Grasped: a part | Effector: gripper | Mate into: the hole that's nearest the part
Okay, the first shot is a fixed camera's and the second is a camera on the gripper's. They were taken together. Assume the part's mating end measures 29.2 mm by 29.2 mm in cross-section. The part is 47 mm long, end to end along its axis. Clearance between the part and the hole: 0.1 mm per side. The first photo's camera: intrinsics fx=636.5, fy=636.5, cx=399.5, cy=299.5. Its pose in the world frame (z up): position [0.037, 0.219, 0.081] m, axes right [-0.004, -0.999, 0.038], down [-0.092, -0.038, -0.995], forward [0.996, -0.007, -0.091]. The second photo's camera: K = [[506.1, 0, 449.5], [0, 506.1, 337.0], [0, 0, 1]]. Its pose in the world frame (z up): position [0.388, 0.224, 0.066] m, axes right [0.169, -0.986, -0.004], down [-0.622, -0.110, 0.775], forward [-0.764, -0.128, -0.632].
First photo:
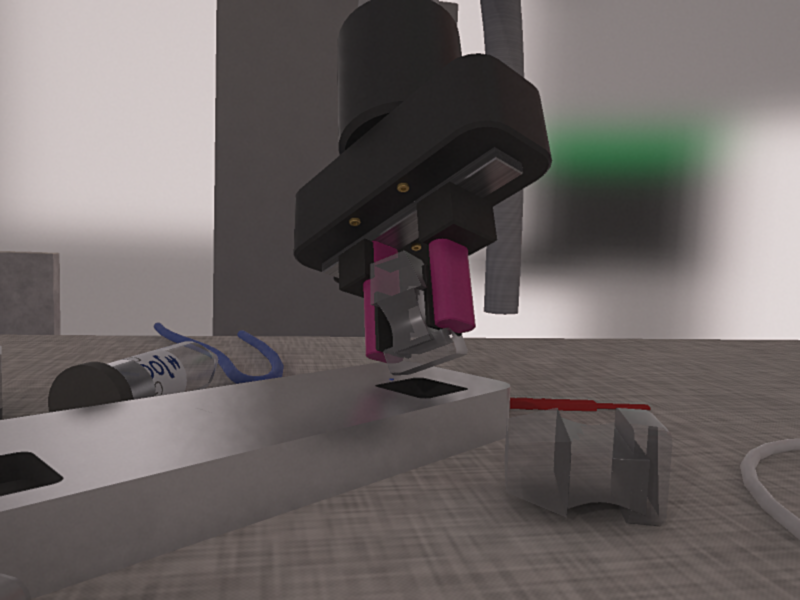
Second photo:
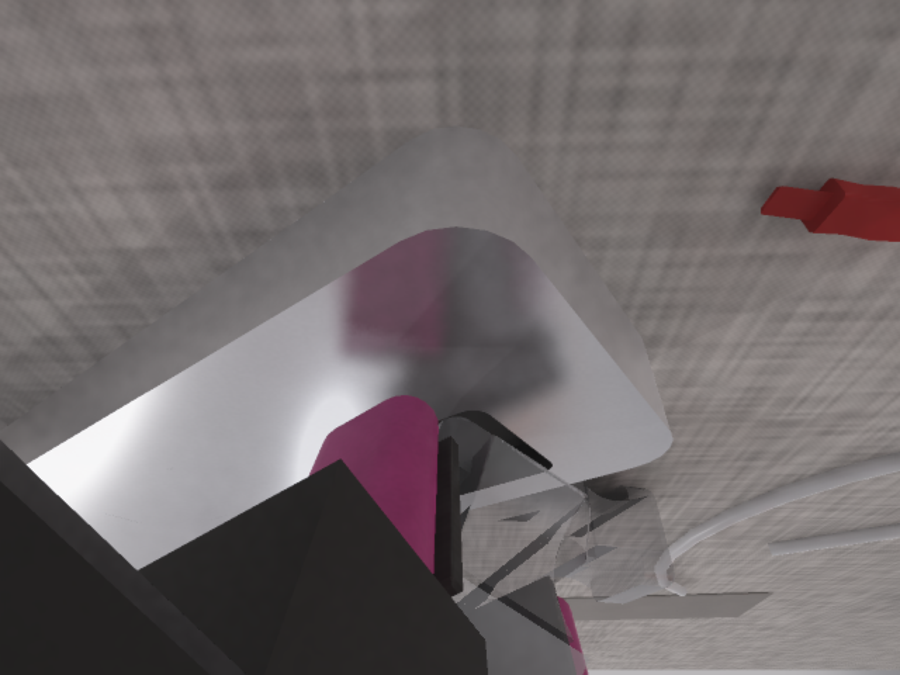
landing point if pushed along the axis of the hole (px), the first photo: (430, 385)
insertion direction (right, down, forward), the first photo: [-0.04, 1.00, 0.09]
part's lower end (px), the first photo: (431, 364)
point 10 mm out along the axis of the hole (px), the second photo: (457, 510)
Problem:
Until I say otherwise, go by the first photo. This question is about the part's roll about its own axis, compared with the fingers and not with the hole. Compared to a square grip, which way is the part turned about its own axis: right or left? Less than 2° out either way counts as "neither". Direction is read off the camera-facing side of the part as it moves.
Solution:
right
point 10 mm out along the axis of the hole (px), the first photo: (422, 363)
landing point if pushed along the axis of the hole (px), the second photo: (480, 452)
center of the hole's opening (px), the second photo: (457, 460)
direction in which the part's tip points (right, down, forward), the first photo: [0.31, 0.93, -0.19]
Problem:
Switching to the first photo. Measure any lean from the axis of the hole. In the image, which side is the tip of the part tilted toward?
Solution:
Right
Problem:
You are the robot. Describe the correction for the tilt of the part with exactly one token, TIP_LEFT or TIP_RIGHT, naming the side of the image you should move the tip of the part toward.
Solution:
TIP_LEFT
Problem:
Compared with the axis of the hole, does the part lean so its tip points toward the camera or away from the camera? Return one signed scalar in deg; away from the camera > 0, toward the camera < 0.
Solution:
-16
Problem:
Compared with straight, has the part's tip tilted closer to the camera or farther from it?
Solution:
Closer to the camera.
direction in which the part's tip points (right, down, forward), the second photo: [0.29, -0.49, 0.82]
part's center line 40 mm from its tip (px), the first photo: (401, 276)
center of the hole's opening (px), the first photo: (421, 387)
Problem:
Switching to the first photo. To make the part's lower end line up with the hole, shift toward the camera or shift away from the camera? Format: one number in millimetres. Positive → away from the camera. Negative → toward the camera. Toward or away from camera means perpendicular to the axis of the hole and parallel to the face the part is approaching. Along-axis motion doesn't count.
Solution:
-4
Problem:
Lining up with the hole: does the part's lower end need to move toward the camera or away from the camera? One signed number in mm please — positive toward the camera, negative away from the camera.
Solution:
4
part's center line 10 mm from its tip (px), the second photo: (468, 542)
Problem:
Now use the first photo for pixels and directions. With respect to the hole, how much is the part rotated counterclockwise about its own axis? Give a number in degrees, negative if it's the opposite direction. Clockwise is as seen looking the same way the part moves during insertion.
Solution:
28
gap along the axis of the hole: 9 mm
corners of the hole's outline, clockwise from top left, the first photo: (371, 385), (419, 376), (471, 388), (424, 399)
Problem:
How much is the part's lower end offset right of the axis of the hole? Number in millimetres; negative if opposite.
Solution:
4
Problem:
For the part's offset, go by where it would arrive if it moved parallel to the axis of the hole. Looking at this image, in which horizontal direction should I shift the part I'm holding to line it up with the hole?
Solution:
To the left.
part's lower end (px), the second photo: (482, 497)
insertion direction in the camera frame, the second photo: [0.00, -0.77, 0.63]
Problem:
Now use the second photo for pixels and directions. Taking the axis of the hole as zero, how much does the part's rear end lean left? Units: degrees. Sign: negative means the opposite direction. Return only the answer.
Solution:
16
